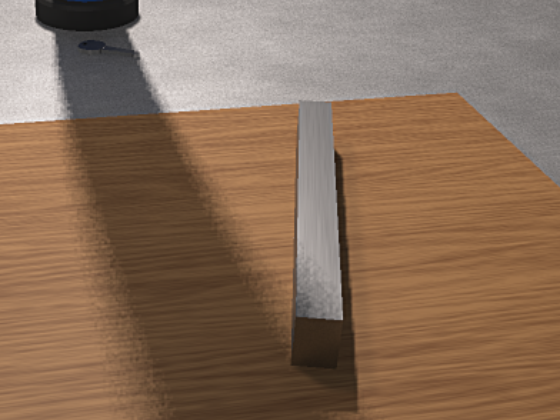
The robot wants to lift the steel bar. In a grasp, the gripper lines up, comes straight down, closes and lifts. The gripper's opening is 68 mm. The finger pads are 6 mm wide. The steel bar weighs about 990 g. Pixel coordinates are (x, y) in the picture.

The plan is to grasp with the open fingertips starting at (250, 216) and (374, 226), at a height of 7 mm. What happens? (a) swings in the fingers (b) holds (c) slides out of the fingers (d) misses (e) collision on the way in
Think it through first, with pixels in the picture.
Way in: clear.
The fingers overlap it by 21 mm from their tips.
Width at the pads: 20 mm
Once gripped, the pads press on it head-on.
Weight: about 990 g
Center of mass: (314, 210), 1 mm horizontally from the middle of where it's gripped
The pads can hold that.
Answer: b
